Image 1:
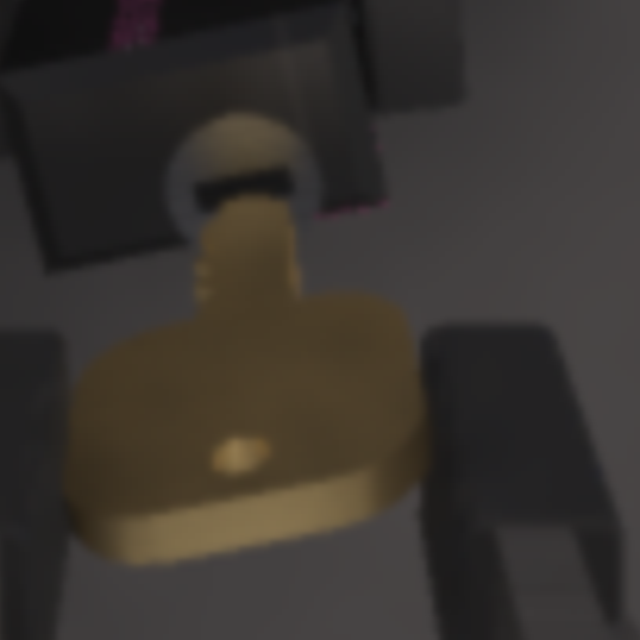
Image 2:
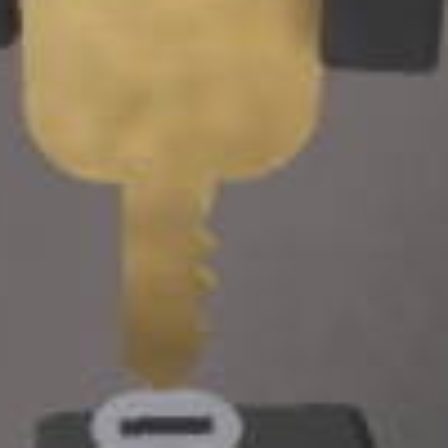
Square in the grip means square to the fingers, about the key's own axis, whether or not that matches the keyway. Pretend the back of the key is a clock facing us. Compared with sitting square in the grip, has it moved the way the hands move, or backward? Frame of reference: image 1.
It has moved backward, 12°.
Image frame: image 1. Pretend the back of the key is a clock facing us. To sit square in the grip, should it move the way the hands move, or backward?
It should move the way the hands move, 12°.
